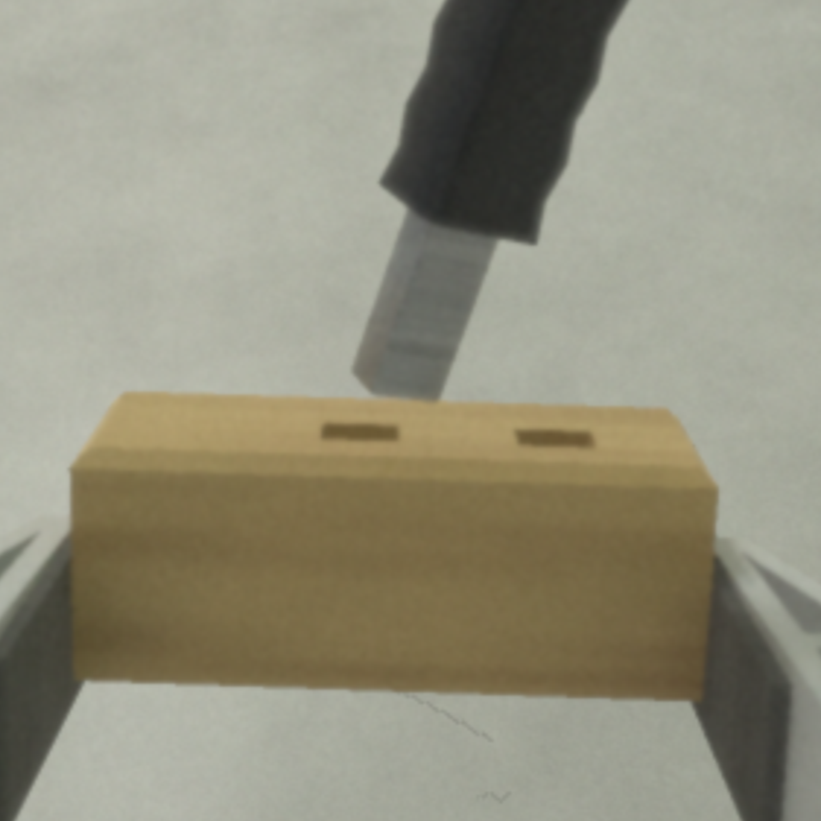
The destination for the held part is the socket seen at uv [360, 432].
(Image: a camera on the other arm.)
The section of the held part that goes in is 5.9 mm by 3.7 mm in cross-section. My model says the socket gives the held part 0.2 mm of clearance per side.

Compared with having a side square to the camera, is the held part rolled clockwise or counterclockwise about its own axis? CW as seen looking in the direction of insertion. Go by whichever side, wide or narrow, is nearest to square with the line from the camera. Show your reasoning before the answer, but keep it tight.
Across its leading end, its midline runs from (359, 383) to (428, 392)
Square to the camera, that would run from (356, 373) to (432, 401)
So it's rolled about 34° counterclockwise
Answer: Counterclockwise
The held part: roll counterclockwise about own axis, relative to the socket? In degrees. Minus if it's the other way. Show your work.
Across its leading end, its midline runs from (359, 383) to (428, 392)
Matched to the socket, that would run from (355, 375) to (432, 400)
So it's rolled about 28° counterclockwise
Answer: 28
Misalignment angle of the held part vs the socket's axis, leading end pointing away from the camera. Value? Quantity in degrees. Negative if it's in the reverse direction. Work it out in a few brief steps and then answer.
If it were straight, the held part would be seen about 72° from end-on
It's seen about 70° from end-on
Its rear end leans 72 - 70 = 2° closer to the camera, so its leading end points farther from the camera
Answer: 2
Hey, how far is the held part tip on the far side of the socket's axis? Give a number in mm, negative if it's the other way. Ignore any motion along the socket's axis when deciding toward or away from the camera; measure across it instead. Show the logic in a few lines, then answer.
Leading end at (394, 387), socket at (360, 432)
Gap along the axis ≈ 6.9 mm
Pushed straight in, it lands at (391, 477)
Its miss has a component of 44.1 px closer to the camera
Scale that way ≈ 4.52 px/mm
Offset = 44.1 / 4.52 = 9.8 mm
Answer: -9.8
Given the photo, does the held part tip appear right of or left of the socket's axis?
Right
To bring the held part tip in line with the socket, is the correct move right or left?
Left
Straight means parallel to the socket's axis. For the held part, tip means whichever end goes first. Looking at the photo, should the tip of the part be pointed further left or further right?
It should be pointed further right.
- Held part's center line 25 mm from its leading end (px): (511, 61)
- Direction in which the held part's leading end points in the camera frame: [-0.32, 0.91, 0.25]
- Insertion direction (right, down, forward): [-0.03, 0.98, 0.21]
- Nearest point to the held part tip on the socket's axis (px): (362, 349)
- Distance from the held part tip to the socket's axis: 10.1 mm
